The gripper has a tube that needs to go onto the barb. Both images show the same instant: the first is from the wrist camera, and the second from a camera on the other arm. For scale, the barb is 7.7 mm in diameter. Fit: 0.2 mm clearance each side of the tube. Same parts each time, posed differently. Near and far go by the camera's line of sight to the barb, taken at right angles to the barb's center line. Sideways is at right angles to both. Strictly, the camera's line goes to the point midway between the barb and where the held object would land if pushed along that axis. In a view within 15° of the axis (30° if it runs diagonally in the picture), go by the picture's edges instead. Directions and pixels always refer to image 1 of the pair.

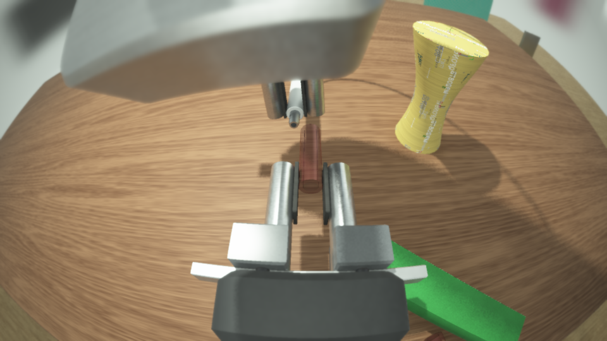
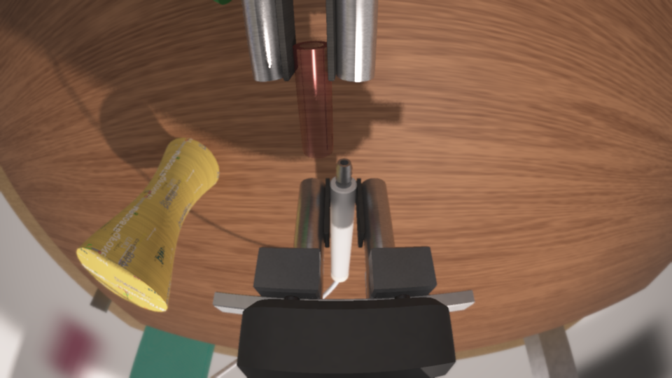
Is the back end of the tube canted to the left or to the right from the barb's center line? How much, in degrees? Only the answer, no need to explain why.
1 deg right
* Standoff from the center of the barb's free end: 6 mm

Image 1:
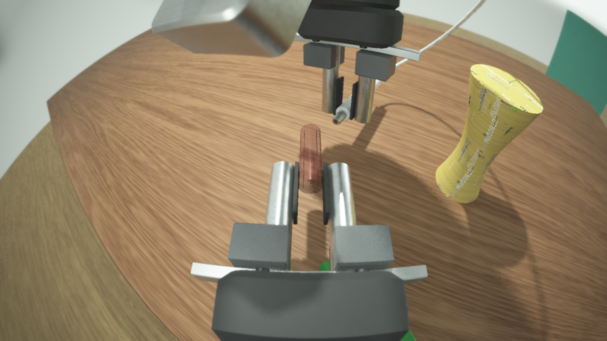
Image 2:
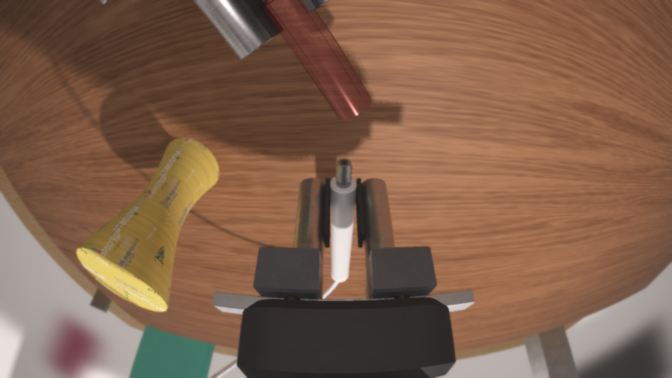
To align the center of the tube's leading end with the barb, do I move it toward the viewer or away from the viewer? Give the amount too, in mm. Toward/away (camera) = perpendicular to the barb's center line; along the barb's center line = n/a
6 mm away
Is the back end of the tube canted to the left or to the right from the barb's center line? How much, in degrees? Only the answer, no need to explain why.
28 deg right
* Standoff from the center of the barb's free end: 32 mm

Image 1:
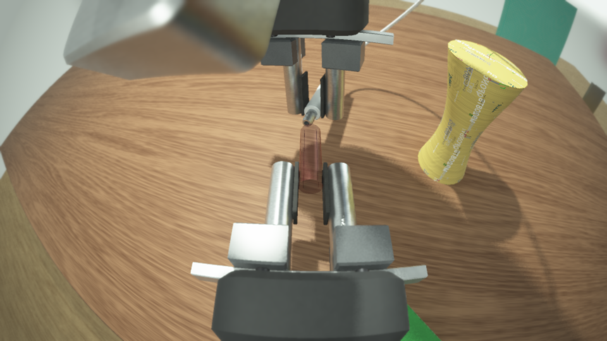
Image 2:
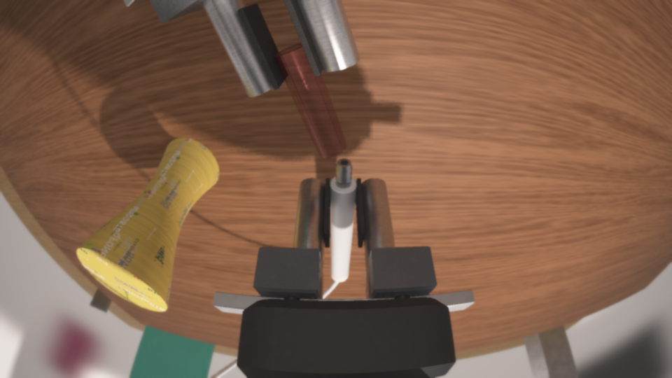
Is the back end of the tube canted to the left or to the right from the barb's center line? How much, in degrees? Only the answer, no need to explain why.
17 deg right
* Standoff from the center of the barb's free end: 7 mm

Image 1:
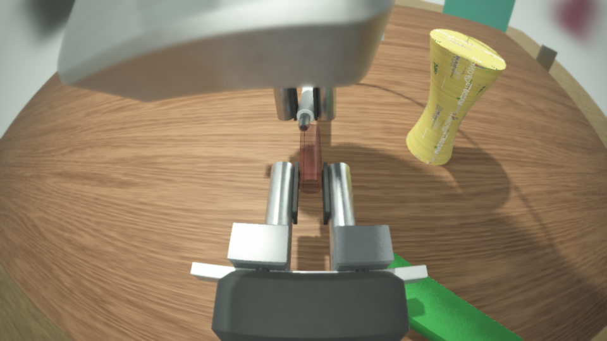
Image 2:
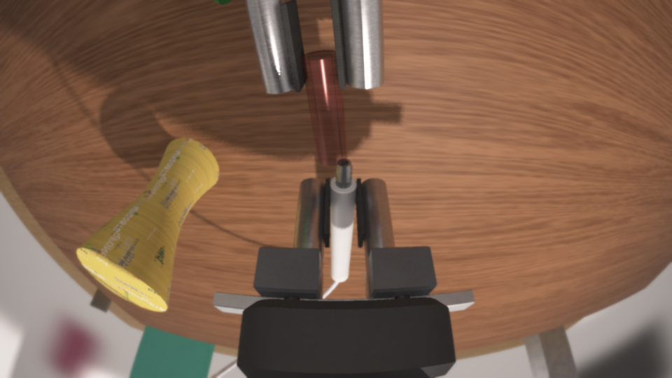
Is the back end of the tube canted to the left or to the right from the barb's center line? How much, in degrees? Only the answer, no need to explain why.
6 deg right
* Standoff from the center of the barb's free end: 3 mm

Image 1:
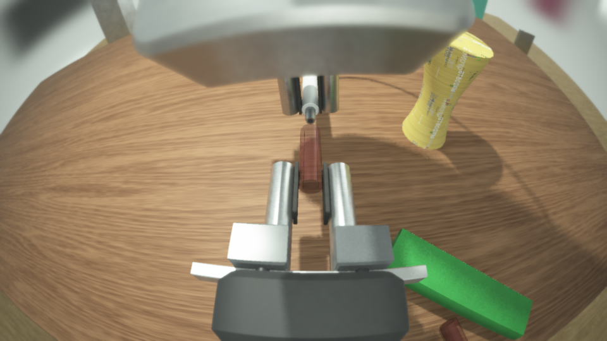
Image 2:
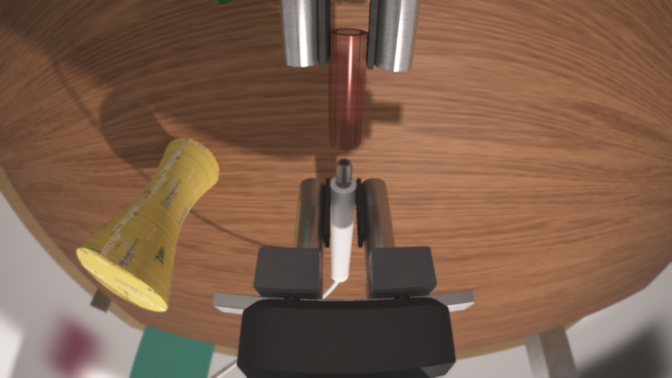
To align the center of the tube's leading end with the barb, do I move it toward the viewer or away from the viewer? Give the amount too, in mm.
0 mm
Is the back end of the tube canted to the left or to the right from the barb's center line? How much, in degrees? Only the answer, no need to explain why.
0 deg
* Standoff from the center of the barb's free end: 11 mm

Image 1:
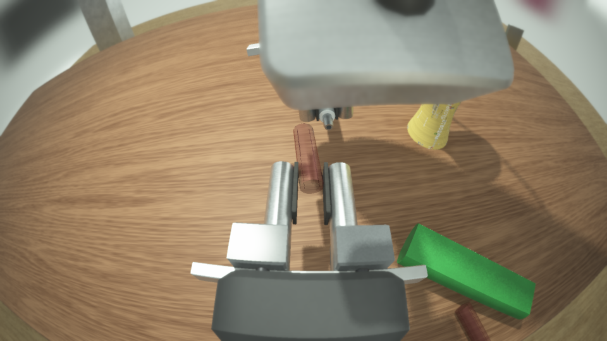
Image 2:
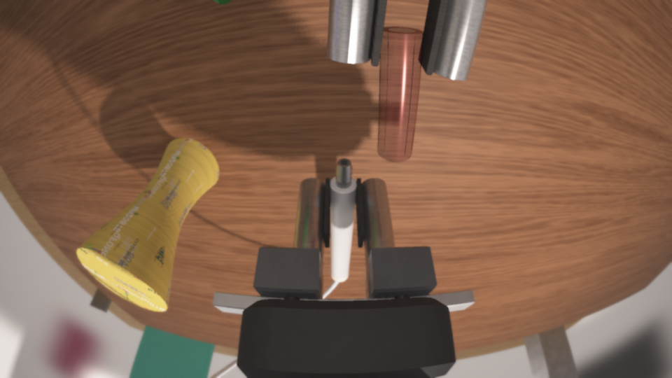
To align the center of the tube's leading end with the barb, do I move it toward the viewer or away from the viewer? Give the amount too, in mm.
12 mm away
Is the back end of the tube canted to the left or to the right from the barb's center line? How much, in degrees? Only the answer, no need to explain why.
4 deg right
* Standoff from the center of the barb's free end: 15 mm
